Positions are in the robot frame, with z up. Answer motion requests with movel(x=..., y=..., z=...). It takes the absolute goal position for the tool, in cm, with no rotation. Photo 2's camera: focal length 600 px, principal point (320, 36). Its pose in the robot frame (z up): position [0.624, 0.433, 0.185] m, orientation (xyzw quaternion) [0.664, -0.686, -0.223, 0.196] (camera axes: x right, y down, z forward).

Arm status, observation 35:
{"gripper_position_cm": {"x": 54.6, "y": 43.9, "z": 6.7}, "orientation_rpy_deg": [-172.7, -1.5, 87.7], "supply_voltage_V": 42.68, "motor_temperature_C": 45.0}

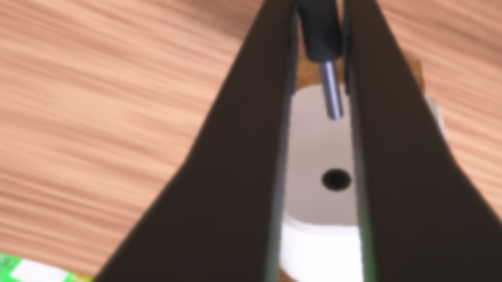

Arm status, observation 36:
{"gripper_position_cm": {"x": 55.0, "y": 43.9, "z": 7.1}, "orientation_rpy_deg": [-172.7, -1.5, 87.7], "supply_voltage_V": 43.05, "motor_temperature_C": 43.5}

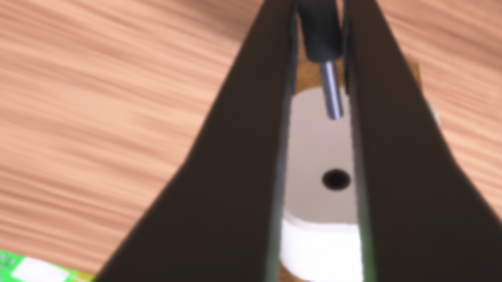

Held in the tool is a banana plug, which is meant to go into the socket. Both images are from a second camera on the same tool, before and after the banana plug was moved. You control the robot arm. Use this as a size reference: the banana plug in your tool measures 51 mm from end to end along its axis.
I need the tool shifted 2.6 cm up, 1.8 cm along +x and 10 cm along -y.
movel(x=56.8, y=33.9, z=9.7)
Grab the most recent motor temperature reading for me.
43.5 C
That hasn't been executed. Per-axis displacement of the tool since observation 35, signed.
{"x": 0.4, "y": 0.0, "z": 0.4}
